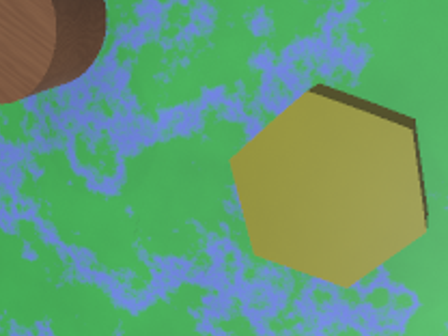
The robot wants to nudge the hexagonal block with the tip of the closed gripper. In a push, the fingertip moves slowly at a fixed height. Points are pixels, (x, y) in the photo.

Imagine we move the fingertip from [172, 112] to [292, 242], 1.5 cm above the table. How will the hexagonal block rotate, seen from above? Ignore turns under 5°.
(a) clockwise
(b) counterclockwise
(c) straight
b
